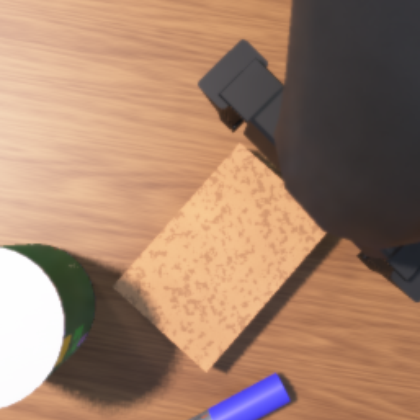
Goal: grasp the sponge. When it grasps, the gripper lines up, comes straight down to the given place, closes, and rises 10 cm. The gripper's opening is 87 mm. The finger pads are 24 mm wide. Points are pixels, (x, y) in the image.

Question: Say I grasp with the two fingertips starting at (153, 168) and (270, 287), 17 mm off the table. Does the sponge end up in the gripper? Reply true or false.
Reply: false
